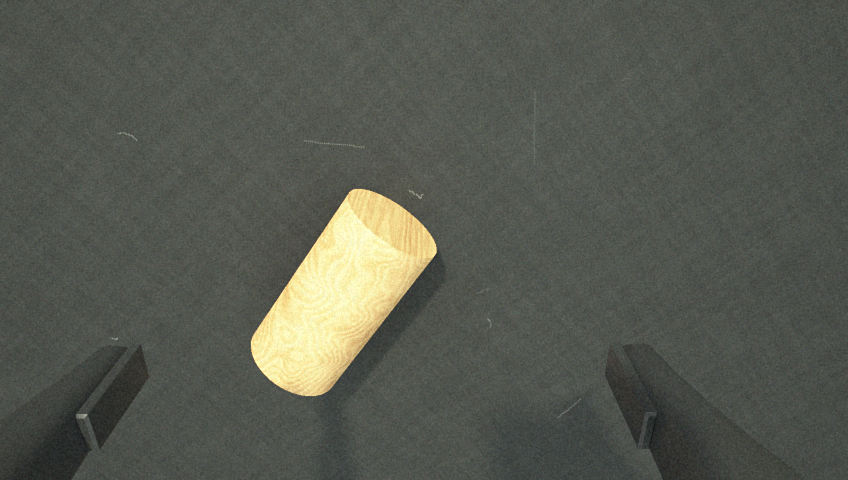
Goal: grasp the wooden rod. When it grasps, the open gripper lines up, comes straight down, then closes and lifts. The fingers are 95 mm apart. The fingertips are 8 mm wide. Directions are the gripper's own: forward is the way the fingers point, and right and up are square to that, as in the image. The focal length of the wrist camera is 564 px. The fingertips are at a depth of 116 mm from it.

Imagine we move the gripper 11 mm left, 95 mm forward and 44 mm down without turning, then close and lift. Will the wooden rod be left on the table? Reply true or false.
false

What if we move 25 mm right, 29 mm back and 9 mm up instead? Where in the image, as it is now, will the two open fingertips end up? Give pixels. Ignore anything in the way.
[214, 432] and [836, 430]
